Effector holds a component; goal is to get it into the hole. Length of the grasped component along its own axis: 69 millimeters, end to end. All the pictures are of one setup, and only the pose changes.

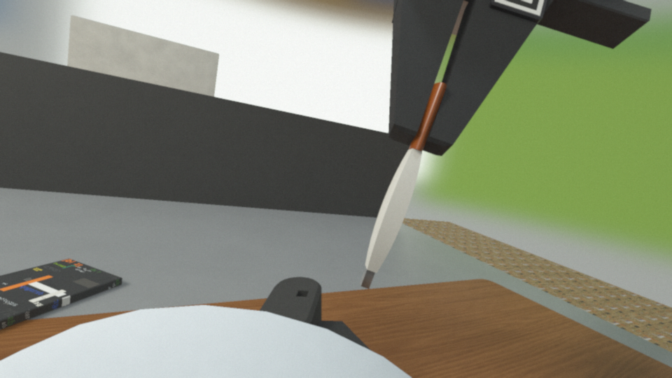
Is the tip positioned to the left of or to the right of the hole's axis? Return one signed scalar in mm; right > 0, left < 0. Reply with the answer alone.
+20.1
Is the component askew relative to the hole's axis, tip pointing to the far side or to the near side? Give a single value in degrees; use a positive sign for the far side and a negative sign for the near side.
-6
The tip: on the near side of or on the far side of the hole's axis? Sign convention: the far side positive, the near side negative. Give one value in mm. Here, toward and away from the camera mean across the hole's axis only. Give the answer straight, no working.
+0.8
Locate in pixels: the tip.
(364, 285)
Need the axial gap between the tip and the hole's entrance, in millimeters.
2.2

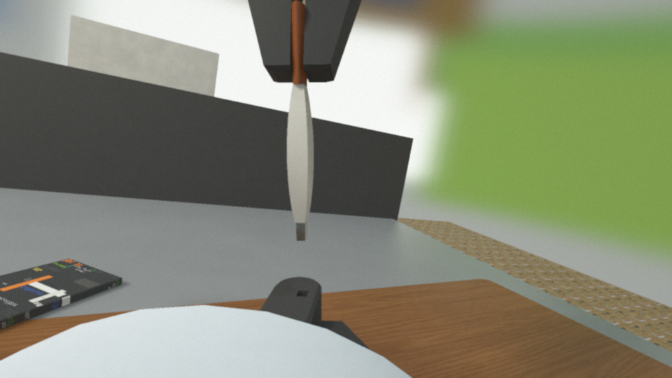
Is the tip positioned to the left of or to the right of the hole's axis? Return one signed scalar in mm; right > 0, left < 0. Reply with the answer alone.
0.0
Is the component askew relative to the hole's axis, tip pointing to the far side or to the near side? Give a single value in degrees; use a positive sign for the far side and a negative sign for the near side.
0
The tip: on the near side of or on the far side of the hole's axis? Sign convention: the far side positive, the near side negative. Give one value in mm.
0.0
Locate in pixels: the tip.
(301, 239)
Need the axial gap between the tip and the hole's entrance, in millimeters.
18.2

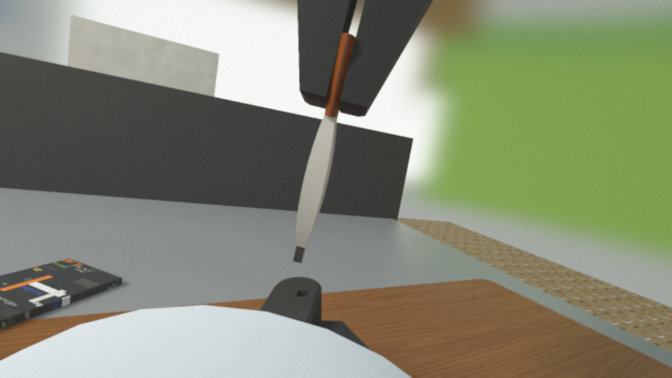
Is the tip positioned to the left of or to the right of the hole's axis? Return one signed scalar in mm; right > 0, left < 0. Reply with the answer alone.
-1.2
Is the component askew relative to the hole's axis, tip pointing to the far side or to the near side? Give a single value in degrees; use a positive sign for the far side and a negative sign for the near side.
+8
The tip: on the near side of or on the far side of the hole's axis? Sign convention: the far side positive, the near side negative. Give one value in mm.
+1.6
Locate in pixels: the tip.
(298, 259)
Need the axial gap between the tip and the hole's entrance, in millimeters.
10.8

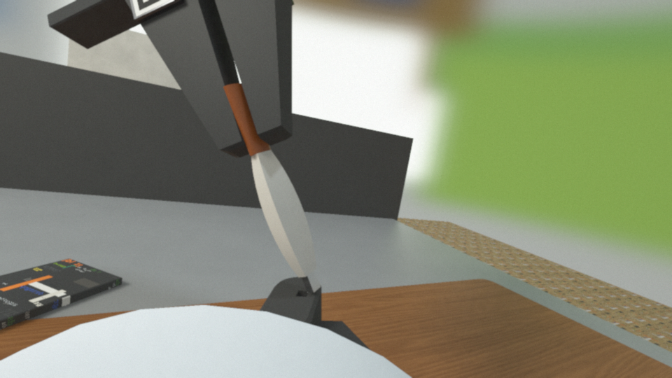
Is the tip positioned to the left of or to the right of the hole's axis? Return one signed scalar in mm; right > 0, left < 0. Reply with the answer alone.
+3.8
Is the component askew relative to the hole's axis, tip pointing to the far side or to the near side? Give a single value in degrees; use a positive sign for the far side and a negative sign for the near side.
-5
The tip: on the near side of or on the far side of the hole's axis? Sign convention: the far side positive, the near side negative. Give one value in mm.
-0.8
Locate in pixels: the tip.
(314, 289)
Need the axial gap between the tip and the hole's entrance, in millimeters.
1.4

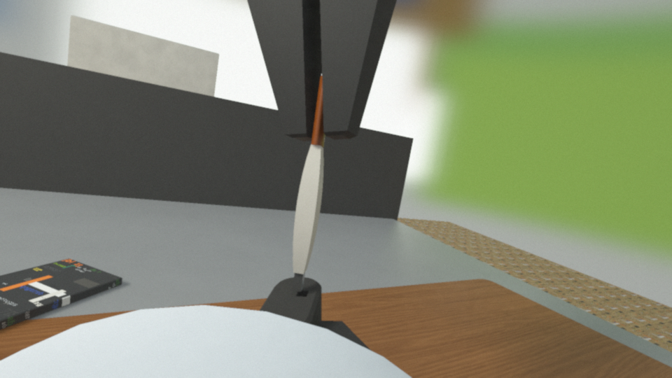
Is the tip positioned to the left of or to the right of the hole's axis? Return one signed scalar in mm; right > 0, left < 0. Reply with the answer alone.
-1.6
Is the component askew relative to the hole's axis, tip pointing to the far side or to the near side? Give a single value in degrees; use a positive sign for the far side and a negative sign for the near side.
-7
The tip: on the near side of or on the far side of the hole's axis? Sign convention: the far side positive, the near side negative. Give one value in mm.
+0.2
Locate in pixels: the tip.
(297, 289)
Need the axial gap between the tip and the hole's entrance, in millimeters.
1.3

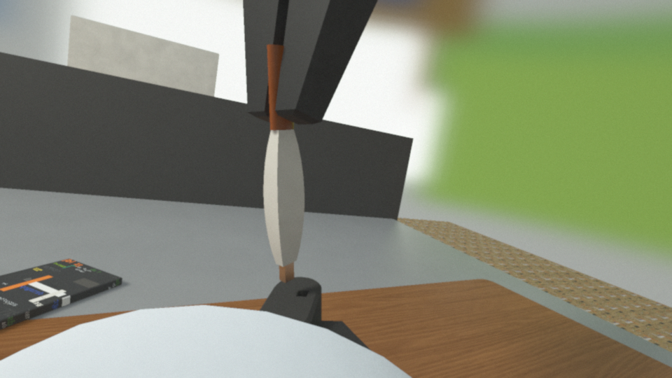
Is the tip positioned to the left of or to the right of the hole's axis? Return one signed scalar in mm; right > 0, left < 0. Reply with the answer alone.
-4.9
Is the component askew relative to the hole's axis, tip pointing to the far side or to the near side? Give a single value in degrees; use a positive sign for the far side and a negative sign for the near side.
+5
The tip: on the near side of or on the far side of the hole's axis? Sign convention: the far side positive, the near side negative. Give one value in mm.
-1.3
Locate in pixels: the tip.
(286, 279)
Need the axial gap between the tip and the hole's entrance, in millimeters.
5.5

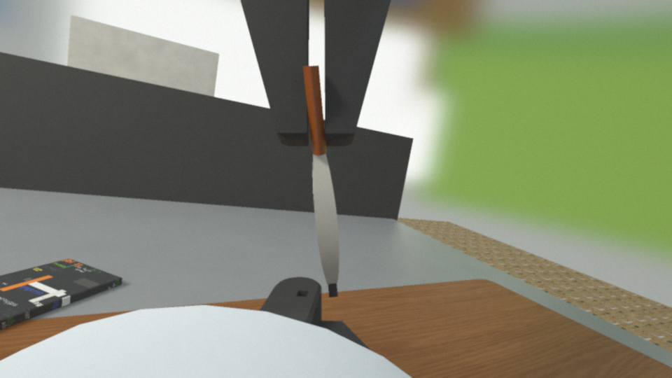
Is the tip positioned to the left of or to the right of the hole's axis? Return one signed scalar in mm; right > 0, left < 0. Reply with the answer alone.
+9.8
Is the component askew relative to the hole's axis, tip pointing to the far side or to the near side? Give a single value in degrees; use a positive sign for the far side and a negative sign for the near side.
+12
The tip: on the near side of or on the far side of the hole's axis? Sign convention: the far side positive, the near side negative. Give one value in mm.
-2.0
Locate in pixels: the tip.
(333, 293)
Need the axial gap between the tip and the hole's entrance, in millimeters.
0.6

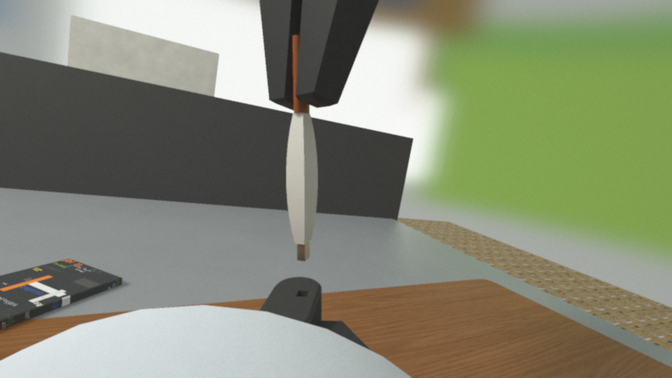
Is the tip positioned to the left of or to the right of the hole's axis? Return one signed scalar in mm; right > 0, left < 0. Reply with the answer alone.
+0.4
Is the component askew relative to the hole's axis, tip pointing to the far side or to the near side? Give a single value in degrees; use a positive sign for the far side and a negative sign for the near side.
0
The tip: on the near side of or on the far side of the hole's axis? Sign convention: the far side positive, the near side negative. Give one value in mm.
+3.1
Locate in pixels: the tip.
(303, 259)
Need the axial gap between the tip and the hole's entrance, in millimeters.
10.4
